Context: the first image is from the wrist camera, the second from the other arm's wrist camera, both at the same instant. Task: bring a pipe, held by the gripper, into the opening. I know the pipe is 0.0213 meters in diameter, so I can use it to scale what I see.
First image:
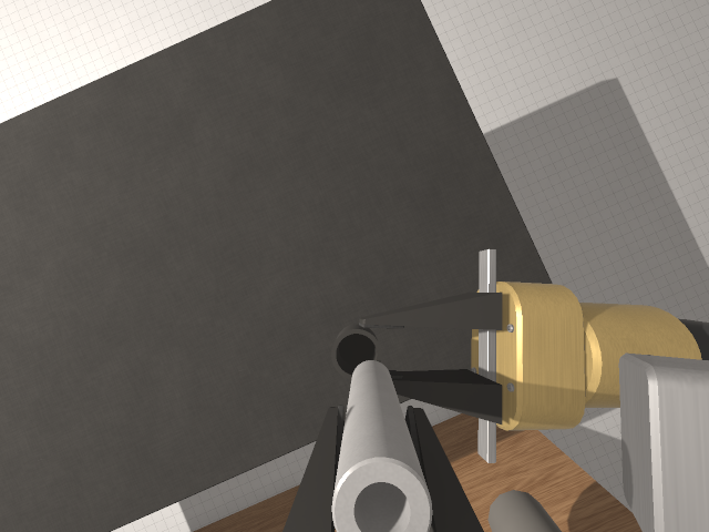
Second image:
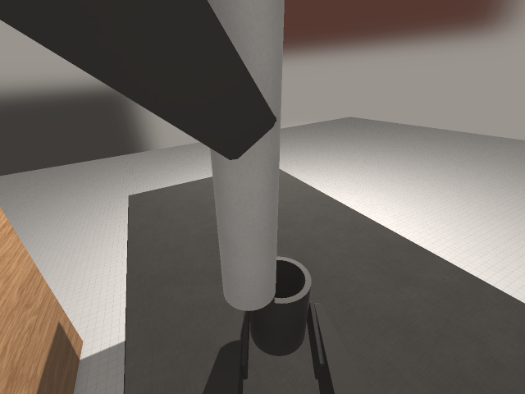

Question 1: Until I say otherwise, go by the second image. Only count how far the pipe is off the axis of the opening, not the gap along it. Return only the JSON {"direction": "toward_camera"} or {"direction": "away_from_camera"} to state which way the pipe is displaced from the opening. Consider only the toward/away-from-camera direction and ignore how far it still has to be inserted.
{"direction": "toward_camera"}

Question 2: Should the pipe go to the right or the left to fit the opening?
It should go to the right.

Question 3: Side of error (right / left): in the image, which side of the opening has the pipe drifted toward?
Left

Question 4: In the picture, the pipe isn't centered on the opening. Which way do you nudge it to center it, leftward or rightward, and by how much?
Rightward, 12.8 mm
